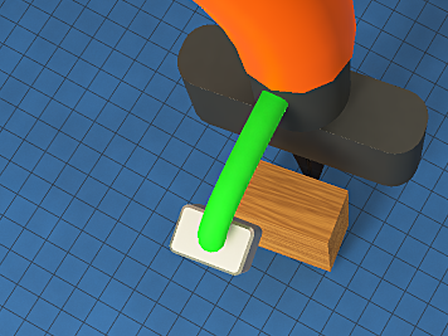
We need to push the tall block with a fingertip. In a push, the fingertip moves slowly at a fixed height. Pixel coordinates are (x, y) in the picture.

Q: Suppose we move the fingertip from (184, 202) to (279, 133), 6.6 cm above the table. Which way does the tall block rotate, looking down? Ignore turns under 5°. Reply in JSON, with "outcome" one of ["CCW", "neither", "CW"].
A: {"outcome": "CW"}
